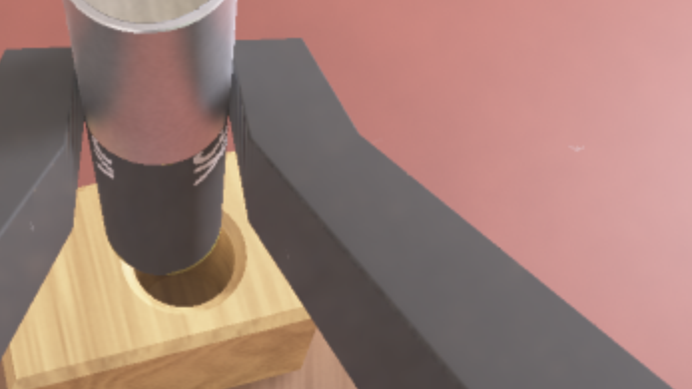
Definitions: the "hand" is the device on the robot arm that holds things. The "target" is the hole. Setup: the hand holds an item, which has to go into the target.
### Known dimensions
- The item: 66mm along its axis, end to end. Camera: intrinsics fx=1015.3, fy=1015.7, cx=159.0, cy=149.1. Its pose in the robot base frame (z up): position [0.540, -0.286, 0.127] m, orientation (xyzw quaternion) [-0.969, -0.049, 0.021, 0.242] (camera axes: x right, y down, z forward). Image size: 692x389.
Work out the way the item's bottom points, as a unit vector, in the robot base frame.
[0.01, 0.00, -1.00]
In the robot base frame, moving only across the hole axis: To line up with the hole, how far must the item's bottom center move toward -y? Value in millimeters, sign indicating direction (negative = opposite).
-5
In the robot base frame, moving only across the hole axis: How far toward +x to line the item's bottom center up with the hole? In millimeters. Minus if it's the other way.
3
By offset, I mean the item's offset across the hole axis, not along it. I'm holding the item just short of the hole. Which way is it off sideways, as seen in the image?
Left.
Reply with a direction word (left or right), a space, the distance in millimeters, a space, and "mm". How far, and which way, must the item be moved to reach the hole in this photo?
right 3 mm
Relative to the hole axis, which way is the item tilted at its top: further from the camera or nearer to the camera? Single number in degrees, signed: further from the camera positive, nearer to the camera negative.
0
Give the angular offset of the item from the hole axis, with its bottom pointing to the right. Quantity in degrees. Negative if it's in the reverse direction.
1
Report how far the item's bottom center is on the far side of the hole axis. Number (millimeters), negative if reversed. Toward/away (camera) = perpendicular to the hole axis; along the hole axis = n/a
-5
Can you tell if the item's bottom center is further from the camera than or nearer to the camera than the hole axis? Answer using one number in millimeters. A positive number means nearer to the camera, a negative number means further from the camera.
5
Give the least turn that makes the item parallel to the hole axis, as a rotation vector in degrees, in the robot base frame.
[0, 1, 0]
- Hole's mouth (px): [183, 254]
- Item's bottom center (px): [162, 221]
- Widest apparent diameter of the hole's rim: 104 px
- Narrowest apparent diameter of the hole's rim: 96 px
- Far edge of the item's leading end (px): [162, 169]
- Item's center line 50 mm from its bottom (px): [152, 40]
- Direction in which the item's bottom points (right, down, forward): [0.03, 0.47, 0.88]
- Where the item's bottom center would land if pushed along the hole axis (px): [164, 278]
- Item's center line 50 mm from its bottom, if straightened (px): [156, 39]
